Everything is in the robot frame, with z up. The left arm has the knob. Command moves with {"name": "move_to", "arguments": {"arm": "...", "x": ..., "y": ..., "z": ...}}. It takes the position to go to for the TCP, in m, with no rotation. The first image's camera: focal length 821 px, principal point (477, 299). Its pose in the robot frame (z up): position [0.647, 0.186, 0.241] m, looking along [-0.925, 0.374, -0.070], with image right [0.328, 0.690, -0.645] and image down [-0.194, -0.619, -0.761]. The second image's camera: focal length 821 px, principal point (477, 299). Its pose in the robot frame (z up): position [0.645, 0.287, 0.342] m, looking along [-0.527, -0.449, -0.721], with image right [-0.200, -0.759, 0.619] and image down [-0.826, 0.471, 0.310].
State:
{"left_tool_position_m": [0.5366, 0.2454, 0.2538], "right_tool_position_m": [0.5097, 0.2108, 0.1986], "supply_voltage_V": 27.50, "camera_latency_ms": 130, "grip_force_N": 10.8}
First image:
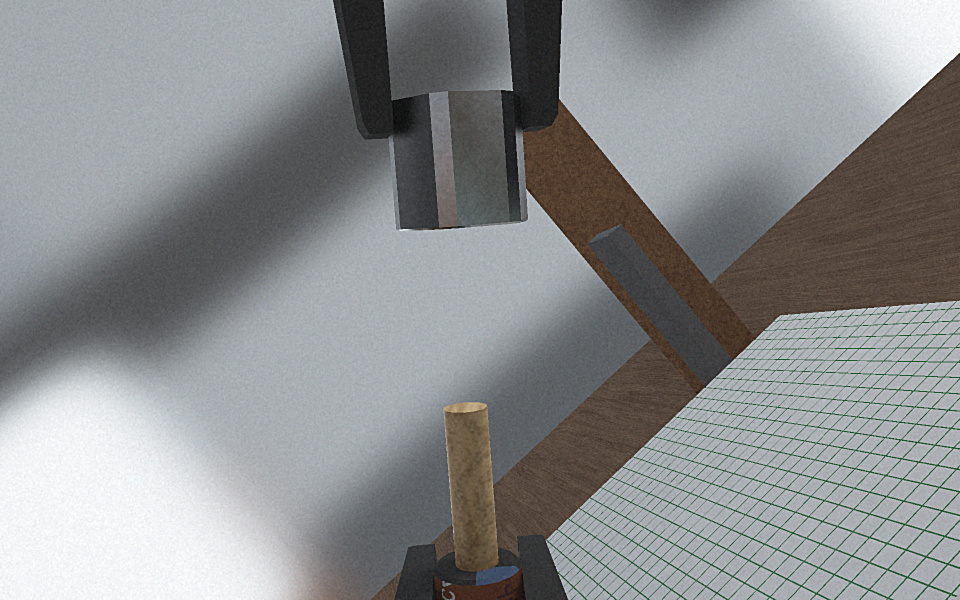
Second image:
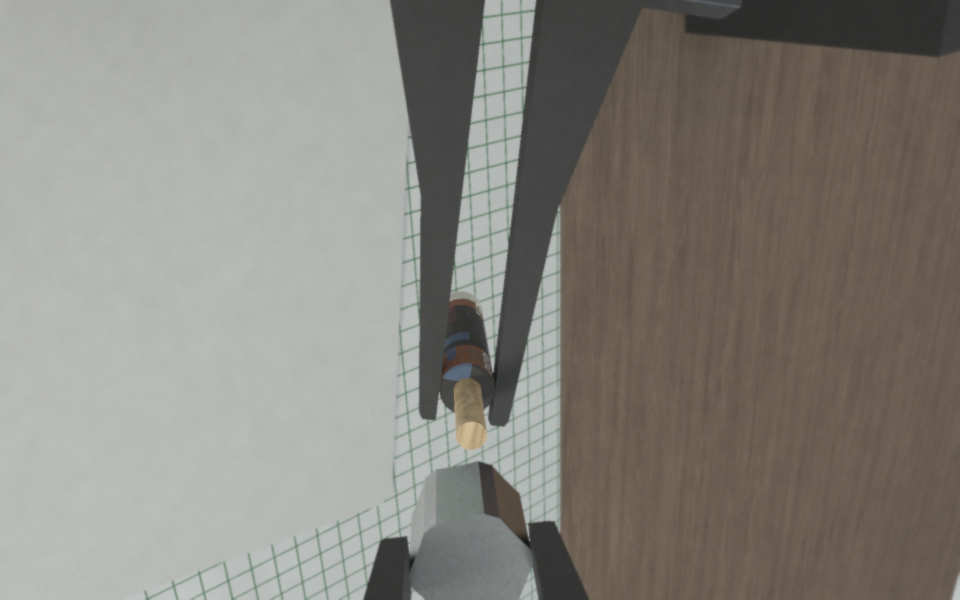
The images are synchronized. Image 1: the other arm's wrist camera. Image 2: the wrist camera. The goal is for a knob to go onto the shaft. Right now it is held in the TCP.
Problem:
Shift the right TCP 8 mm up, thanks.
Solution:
{"name": "move_to", "arguments": {"arm": "right", "x": 0.5097, "y": 0.2108, "z": 0.2066}}
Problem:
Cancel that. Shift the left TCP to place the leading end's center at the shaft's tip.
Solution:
{"name": "move_to", "arguments": {"arm": "left", "x": 0.5304, "y": 0.2287, "z": 0.2323}}
